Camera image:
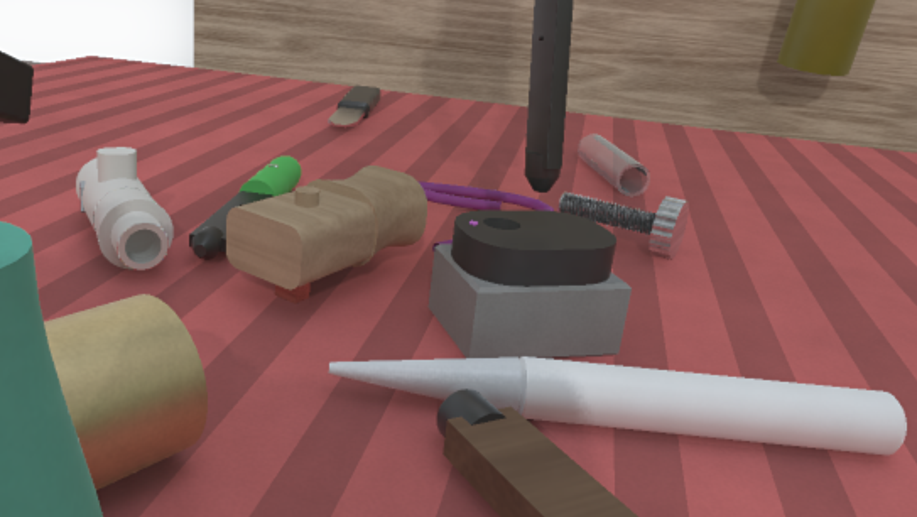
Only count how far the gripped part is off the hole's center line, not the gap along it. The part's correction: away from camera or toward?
Toward the camera.
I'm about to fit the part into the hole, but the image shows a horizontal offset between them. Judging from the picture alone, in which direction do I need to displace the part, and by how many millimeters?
Left, 8 mm.
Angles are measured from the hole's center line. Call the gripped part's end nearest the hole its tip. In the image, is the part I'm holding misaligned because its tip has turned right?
Yes
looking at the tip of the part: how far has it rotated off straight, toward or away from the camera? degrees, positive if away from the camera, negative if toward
-5°
